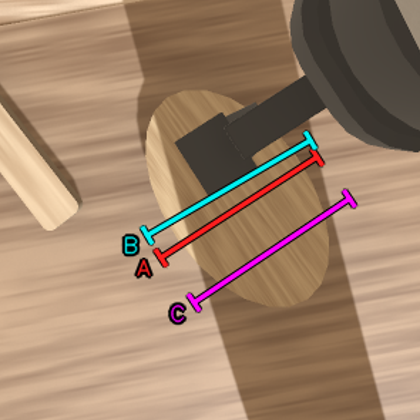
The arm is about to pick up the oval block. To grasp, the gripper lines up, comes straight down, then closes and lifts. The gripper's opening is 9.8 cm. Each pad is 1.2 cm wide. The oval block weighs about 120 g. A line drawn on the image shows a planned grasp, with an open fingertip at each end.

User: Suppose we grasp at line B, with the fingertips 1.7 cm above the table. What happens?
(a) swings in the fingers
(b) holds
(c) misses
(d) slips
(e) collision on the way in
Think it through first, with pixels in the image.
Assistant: Open fingertips: (147, 235) and (310, 140)
Way in: clear.
The fingers overlap it by 1.1 cm from their tips.
Width at the pads: 7.2 cm
Once gripped, the pads press on it head-on.
Weight: about 120 g
Center of mass: (236, 195), 0.6 cm horizontally from the middle of where it's gripped
The pads can hold that.
Answer: b
